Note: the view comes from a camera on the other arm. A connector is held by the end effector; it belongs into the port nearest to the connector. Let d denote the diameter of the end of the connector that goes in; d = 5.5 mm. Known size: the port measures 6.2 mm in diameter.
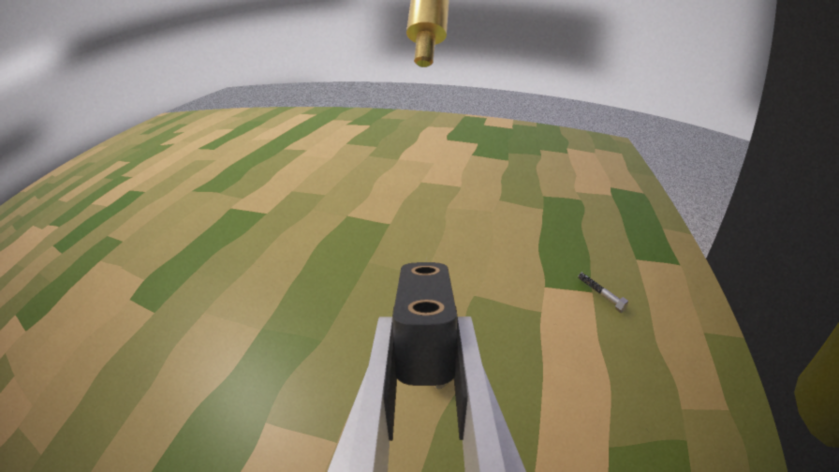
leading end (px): (423, 64)
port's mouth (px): (425, 270)
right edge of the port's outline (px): (436, 270)
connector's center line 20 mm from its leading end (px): (428, 12)
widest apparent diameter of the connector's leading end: 14 px
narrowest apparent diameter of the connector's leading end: 7 px
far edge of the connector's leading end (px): (423, 67)
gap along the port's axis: 59.2 mm
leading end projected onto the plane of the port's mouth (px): (425, 266)

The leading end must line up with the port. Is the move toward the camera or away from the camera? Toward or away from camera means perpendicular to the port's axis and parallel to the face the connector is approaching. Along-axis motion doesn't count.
toward

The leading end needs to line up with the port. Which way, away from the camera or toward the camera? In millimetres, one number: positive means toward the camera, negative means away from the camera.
3.8

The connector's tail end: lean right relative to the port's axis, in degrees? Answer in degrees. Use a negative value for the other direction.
5

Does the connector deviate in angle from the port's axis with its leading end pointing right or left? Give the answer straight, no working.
left

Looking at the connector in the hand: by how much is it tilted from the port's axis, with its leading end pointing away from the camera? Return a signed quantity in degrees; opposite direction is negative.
-21

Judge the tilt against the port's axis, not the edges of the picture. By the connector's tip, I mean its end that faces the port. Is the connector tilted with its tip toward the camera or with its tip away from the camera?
It's tilted 21° with its tip toward the camera.

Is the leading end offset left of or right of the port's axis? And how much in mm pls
left, 0.1 mm
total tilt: 21°
